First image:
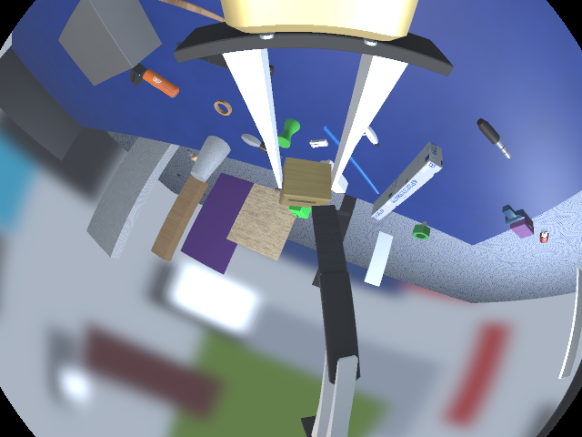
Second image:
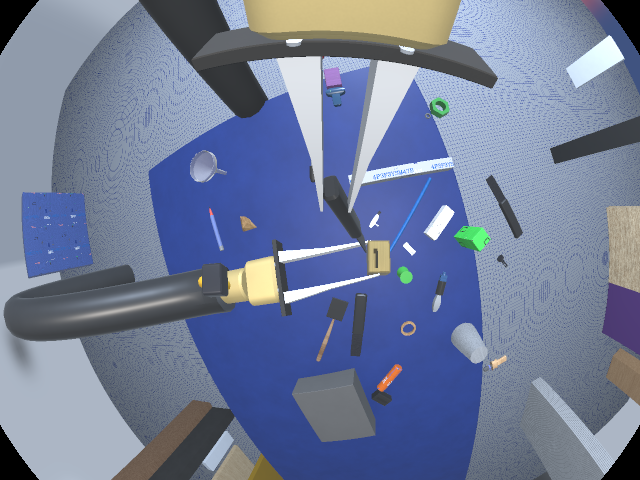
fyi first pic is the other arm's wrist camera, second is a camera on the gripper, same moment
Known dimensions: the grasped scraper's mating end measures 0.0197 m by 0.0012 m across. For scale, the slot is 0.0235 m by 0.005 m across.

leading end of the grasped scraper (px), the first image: (323, 205)
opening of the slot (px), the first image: (302, 201)
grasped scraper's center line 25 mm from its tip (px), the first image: (328, 236)
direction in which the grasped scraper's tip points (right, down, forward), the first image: [-0.08, -0.91, 0.42]
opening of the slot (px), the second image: (375, 258)
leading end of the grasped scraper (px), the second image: (365, 245)
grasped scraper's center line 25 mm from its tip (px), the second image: (361, 238)
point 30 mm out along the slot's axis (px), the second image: (378, 253)
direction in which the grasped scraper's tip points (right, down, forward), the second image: [0.36, 0.34, 0.87]
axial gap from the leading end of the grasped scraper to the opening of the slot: 5 mm
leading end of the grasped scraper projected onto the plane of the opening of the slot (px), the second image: (365, 246)
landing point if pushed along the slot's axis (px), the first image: (323, 198)
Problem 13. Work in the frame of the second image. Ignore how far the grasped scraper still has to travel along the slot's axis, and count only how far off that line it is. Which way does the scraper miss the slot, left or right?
left
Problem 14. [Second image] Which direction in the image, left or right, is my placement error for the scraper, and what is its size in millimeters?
Left, 12 mm
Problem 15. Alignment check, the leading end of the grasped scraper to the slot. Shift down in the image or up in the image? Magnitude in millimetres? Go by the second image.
14 mm down
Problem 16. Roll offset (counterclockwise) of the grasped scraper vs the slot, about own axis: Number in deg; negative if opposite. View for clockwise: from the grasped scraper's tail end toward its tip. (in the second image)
7
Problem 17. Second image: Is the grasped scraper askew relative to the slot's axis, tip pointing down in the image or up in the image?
down
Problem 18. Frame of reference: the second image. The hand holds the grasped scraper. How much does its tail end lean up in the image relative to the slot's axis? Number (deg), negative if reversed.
6
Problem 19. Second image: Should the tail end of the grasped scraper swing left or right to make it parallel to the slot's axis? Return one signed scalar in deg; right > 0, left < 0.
13
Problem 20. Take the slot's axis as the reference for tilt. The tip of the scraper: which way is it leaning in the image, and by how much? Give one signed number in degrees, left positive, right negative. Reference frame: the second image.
-13°
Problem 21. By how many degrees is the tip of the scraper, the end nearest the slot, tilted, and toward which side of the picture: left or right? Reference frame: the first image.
9° to the left
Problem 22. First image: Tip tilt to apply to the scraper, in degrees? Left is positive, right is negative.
-9°
